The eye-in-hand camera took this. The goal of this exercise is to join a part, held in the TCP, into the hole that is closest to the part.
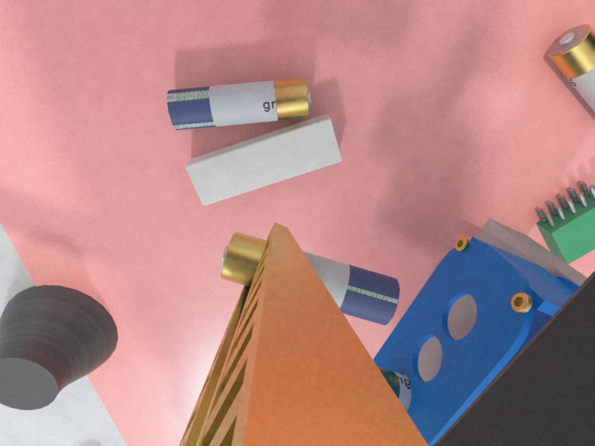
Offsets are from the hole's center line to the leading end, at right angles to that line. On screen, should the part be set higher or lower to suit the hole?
higher

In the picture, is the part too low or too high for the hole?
It's too low in the picture.

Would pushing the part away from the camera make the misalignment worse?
Yes

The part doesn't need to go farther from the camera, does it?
No, it doesn't.

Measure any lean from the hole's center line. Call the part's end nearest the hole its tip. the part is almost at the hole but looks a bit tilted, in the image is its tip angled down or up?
its tip is angled up.

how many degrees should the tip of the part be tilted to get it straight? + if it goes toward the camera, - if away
-11°
